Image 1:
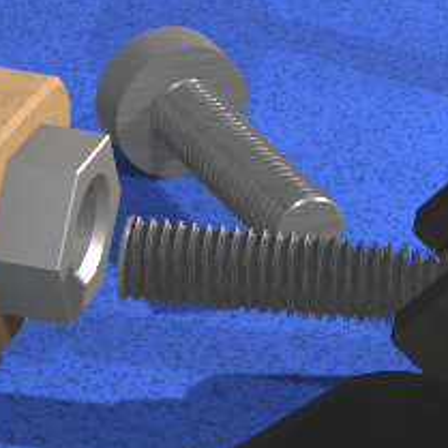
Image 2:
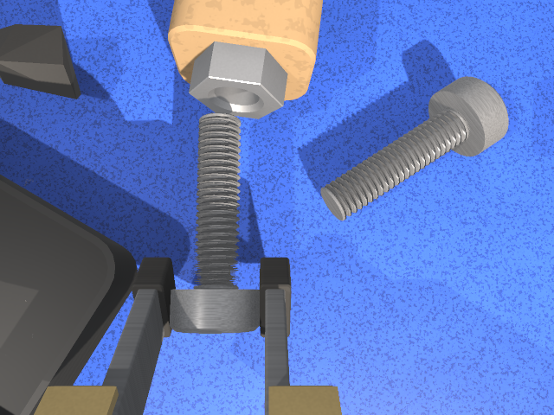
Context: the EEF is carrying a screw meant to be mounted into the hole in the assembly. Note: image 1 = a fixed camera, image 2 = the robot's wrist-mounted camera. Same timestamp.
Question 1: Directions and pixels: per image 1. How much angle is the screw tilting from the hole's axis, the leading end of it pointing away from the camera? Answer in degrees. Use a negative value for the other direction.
-7
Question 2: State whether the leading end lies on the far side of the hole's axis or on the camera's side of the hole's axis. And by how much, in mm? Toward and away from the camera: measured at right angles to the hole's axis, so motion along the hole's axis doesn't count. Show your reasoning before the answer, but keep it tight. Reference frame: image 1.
Image 1: leading end at [124, 257], hole at [91, 229]
Image 2: leading end at [219, 120], hole at [235, 100]
Let g be the gap along the axis, d the offset away from image 1's camera, and s the offset downward in image 1
s ≈ 3.9 mm
In image 1 it looks 6.7 mm out along the axis: 0.96 g + 0.28 d = 6.7
In image 2 it looks -4.7 mm across the axis (right is positive): 0.93 d - 0.37 s = -4.7
Solving: g = 8.0 mm, d = -3.5 mm
Answer: Camera's side, 3.5 mm
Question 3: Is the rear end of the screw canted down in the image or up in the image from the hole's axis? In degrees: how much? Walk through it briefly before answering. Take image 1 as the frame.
Leading end at [124, 257]
50 mm back along its center line: [398, 285]
If it were straight, that would be at [391, 304]
The difference has a component of 19.0 px up in the image
At about 5.61 px/mm, that's 19.0 / 5.61 = 3.4 mm
Its rear end leans asin(3.4 / 50) = 4° that way, so its leading end points down in the image
Answer: Up, 4 degrees
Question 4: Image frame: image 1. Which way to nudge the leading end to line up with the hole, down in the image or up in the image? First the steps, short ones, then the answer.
Leading end at [124, 257], hole at [91, 229]
Gap along the axis ≈ 8.0 mm
Pushed straight in, it lands at [82, 249]
Its miss has a component of 21.3 px down in the image
Scale that way ≈ 5.52 px/mm
Offset = 21.3 / 5.52 = 3.9 mm
Answer: Up
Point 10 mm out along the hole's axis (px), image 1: [143, 238]
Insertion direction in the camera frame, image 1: [-0.98, -0.15, 0.16]
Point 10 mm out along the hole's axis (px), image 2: [231, 125]
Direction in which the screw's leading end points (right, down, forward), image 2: [0.00, -0.98, 0.20]
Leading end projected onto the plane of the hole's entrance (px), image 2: [223, 100]
